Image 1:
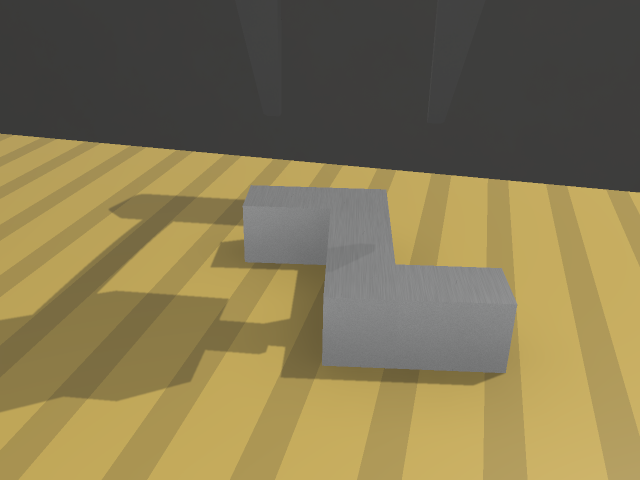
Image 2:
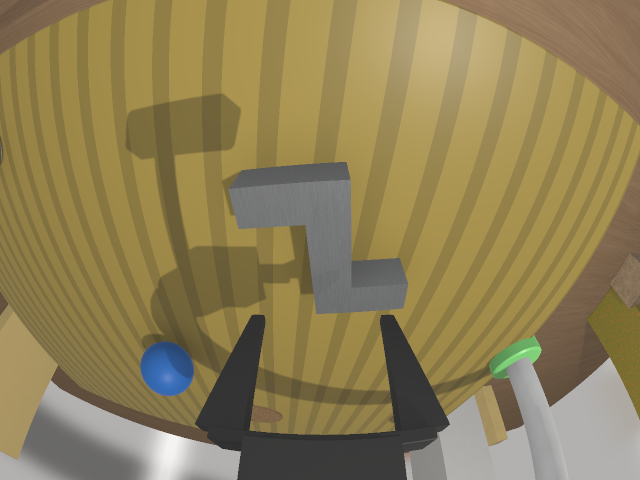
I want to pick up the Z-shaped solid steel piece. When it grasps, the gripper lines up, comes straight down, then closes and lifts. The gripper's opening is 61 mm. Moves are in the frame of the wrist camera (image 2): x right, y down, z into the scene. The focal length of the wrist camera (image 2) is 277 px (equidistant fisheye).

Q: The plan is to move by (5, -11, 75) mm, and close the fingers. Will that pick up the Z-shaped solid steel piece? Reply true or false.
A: false

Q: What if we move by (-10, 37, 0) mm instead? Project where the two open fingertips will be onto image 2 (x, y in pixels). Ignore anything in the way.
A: (250, 378) and (358, 380)

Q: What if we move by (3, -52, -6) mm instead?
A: (267, 218) and (390, 218)

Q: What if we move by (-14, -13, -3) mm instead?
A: (236, 294) and (354, 296)

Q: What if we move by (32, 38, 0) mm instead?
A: (324, 382) and (428, 375)

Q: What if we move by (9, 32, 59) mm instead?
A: (293, 336) and (373, 336)

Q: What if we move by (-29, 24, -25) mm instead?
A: (200, 374) and (326, 383)

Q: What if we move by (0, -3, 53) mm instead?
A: (279, 292) and (364, 292)

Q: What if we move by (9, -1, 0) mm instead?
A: (281, 317) and (396, 316)
